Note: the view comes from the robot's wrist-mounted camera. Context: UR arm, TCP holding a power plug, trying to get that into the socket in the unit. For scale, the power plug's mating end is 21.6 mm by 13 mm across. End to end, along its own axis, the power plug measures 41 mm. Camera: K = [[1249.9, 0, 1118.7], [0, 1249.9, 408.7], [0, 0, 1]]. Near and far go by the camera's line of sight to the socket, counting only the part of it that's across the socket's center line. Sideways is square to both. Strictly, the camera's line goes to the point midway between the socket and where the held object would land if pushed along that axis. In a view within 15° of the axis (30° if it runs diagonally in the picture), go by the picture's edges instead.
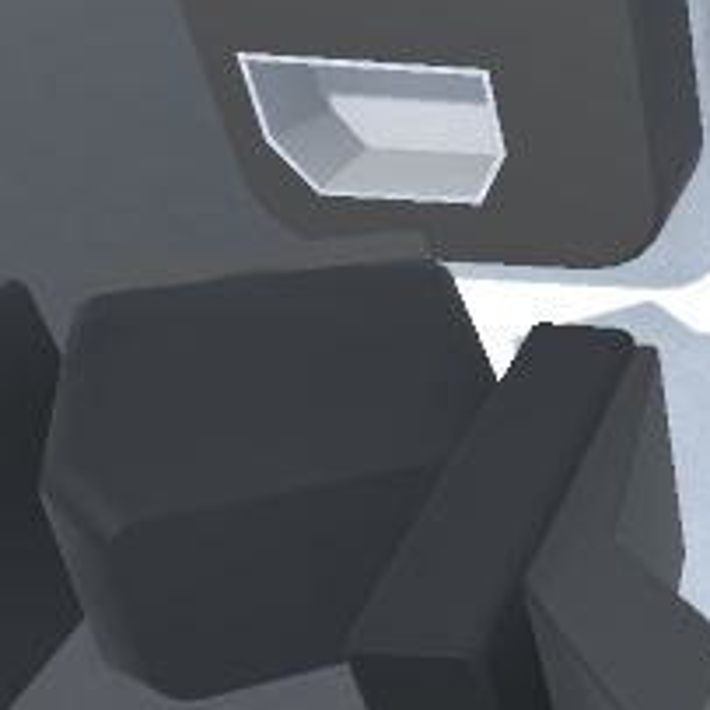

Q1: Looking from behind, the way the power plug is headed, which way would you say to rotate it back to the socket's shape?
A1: Counterclockwise.
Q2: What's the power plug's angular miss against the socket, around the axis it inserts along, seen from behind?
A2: 2 degrees clockwise
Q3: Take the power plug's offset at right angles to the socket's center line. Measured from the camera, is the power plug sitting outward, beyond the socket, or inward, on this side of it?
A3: Inward
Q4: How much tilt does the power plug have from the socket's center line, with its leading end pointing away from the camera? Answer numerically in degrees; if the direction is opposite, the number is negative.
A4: +28
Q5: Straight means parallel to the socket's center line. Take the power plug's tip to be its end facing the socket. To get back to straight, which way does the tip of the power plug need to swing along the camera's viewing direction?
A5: Toward the camera
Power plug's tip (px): x=285, y=319
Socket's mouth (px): x=382, y=132
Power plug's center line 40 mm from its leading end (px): x=322, y=574
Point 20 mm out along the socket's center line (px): x=278, y=225
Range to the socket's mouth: 14.7 cm
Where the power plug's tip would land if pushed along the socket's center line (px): x=435, y=165
